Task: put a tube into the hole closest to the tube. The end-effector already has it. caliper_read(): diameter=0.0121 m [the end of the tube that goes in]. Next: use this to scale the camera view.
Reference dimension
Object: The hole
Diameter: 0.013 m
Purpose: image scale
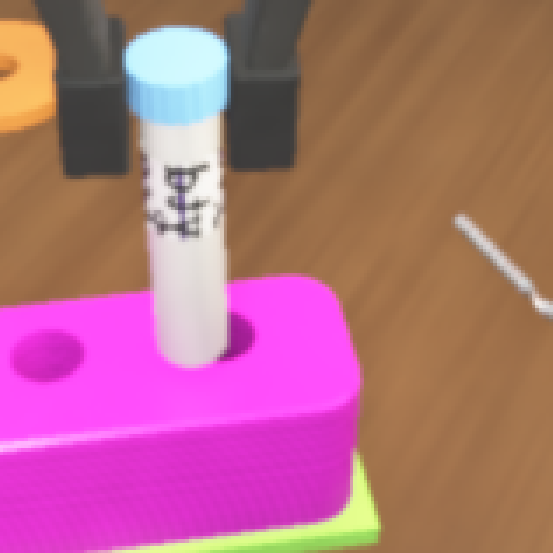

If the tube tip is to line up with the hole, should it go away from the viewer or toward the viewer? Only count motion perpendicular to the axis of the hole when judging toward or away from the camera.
Away
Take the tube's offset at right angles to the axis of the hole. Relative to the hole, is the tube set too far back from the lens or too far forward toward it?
Too far forward toward the lens, 3 mm.
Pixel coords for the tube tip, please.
(192, 343)
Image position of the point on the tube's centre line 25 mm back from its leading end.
(186, 233)
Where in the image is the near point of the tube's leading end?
(193, 367)
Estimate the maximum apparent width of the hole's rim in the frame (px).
75
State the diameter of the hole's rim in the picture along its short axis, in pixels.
52
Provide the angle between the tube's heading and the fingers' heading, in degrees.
7
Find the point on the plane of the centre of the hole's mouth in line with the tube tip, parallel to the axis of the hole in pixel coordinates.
(193, 349)
